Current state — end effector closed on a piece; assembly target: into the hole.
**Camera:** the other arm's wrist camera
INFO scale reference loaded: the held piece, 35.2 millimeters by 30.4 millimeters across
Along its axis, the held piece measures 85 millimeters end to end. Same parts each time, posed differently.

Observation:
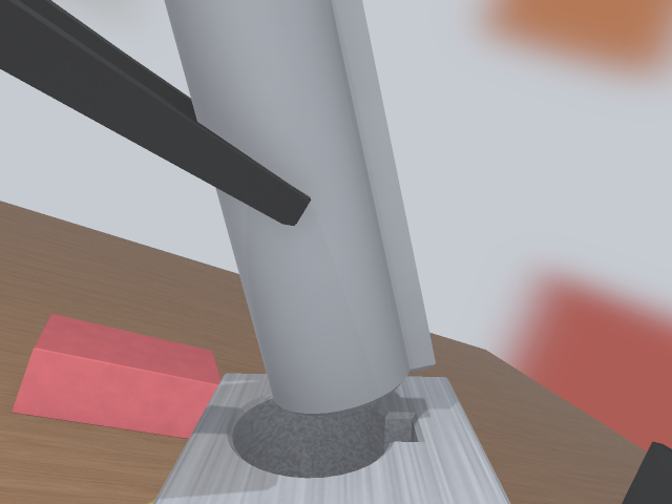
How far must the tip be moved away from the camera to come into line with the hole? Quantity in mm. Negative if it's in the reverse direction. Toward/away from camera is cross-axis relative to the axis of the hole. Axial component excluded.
-9

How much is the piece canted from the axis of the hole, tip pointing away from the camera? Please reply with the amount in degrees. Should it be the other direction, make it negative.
-1

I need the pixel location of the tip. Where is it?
(342, 380)

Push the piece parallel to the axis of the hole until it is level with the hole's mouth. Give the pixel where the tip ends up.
(341, 402)

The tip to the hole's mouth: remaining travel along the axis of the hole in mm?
5 mm

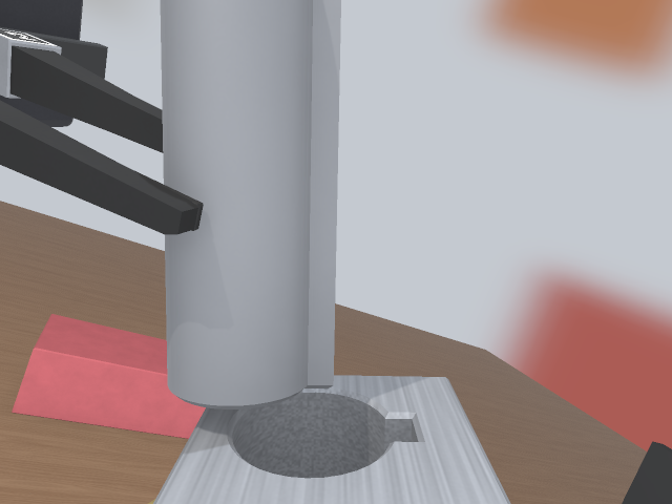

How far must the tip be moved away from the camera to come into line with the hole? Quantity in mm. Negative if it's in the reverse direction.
-11

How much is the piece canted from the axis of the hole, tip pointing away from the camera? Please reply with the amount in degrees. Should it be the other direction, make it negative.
-5

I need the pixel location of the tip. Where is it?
(241, 382)

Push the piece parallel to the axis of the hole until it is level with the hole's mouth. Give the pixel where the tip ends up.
(241, 400)

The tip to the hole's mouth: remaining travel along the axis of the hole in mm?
4 mm

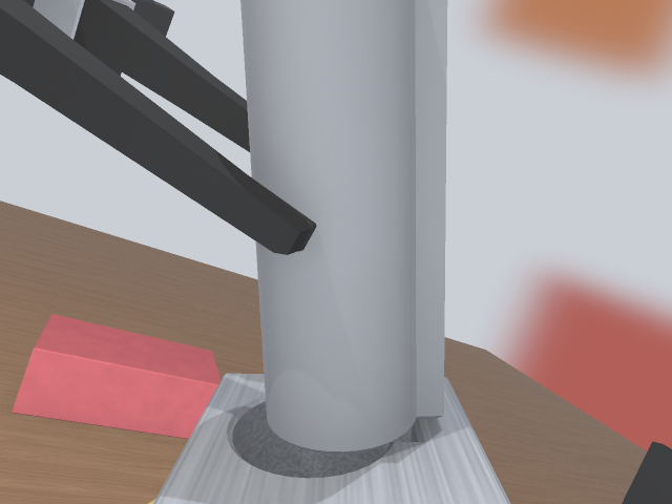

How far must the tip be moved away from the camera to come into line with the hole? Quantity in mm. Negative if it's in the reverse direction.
-2

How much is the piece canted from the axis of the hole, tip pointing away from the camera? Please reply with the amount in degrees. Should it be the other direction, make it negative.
-1

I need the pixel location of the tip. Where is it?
(341, 414)

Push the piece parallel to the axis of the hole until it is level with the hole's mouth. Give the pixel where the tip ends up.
(341, 418)

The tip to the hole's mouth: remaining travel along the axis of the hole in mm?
1 mm

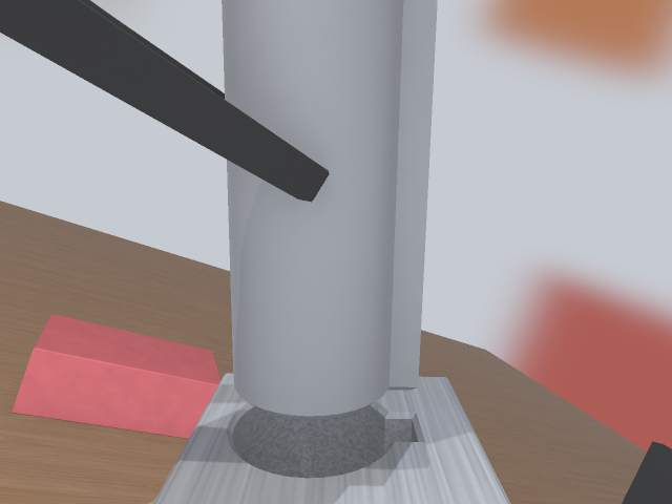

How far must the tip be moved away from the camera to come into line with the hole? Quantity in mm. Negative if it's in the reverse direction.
0

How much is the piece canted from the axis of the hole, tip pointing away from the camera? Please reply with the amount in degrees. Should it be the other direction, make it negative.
0

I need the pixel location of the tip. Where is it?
(312, 382)

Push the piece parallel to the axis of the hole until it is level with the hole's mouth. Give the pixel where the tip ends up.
(312, 424)

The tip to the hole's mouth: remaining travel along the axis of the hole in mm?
9 mm

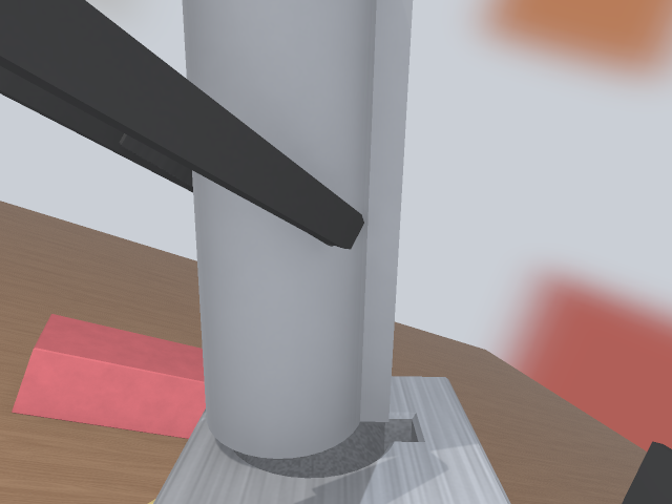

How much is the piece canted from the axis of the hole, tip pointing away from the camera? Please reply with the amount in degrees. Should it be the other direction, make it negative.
4

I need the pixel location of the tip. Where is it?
(285, 413)

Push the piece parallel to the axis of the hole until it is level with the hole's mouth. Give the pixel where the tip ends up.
(285, 425)

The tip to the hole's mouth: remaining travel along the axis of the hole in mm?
3 mm

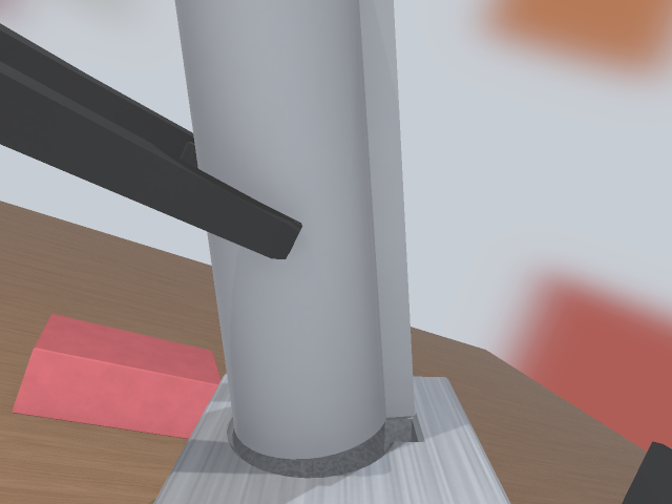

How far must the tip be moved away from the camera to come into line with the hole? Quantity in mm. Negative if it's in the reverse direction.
0

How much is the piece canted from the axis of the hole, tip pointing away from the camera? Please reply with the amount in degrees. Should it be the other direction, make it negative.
1

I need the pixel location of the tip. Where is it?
(311, 417)

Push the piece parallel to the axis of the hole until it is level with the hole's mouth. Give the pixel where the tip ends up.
(311, 424)

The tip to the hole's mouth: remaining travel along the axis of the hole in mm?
1 mm
